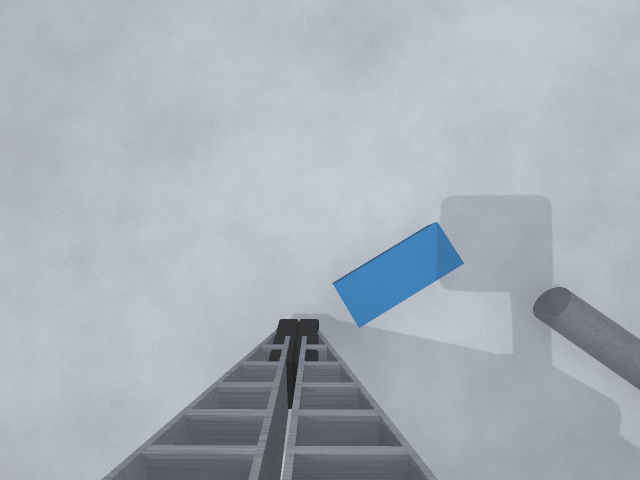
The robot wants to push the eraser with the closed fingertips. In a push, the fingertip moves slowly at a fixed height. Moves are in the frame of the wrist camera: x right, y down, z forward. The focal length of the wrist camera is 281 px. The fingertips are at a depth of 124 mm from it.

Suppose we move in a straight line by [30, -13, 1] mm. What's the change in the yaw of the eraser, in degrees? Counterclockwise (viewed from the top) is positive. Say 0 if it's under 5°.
8
